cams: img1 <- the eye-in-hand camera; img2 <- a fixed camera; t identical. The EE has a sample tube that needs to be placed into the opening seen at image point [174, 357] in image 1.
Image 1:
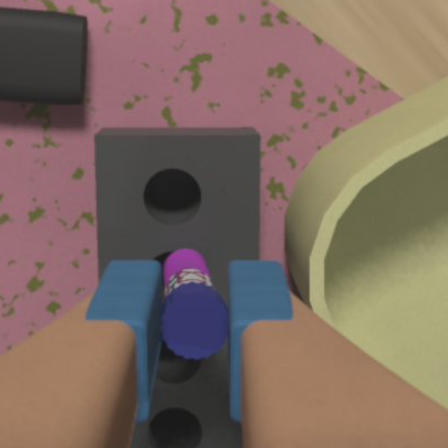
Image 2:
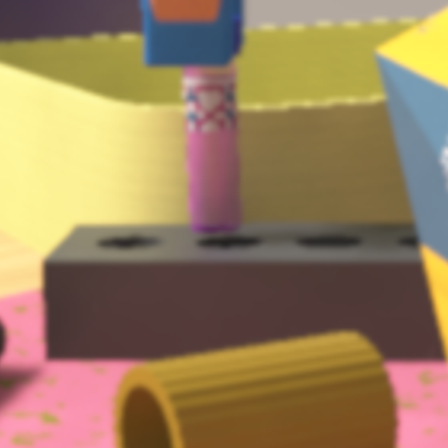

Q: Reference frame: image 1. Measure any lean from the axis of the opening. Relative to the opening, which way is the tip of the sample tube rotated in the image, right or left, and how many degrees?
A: Left, 3 degrees
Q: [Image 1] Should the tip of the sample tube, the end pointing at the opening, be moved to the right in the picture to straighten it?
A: Yes
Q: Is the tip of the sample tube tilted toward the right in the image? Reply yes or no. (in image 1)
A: no
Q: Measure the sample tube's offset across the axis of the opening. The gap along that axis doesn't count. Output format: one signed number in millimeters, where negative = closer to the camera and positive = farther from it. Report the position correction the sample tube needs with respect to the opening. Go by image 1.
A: 18.9
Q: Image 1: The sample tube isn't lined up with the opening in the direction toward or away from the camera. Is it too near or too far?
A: Too near
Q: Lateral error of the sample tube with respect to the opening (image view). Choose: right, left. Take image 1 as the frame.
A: Right
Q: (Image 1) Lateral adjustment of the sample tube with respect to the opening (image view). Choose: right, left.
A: Left
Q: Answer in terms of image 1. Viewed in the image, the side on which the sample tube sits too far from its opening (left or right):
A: Right
